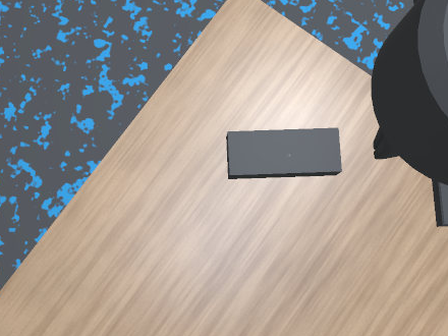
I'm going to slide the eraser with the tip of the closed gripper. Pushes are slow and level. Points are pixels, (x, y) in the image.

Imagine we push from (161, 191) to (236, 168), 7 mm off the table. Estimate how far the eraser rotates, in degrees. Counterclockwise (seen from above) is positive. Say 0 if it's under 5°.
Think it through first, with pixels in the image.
In the image, it goes mostly right.
The center of mass is at (282, 153).
The push's line passes through the center of mass.
Pushing right, through the center of mass, slides it with almost no turn.
Answer: 0
